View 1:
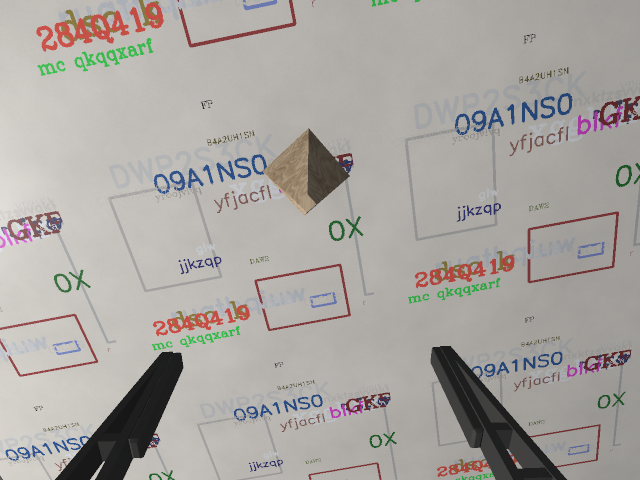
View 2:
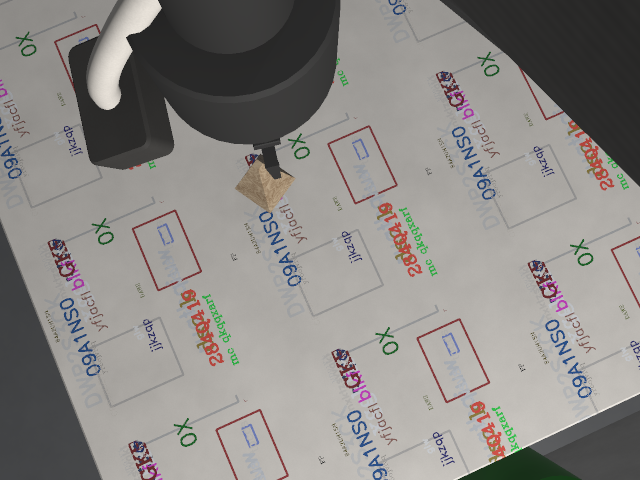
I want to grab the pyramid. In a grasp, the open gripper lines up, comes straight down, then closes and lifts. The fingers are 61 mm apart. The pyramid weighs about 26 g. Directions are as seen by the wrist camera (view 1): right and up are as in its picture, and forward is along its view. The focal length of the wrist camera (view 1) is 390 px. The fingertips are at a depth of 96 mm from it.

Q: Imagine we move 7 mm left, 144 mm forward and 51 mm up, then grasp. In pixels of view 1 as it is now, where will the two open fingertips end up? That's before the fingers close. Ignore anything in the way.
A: (254, 204) and (353, 203)

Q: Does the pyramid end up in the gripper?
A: No.

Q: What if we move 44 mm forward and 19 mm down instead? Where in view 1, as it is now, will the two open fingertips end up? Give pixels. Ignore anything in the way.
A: (226, 376) and (396, 372)

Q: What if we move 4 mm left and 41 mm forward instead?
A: (213, 323) and (386, 319)

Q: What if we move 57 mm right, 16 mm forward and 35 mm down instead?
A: (401, 463) and (609, 456)

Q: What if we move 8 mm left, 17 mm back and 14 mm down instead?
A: (113, 454) and (413, 445)

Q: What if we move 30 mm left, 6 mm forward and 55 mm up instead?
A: (75, 138) and (311, 138)

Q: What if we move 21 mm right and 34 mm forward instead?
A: (281, 328) and (463, 324)

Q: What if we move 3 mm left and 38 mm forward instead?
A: (212, 325) and (390, 322)

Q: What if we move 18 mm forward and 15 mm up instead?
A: (204, 288) and (413, 285)
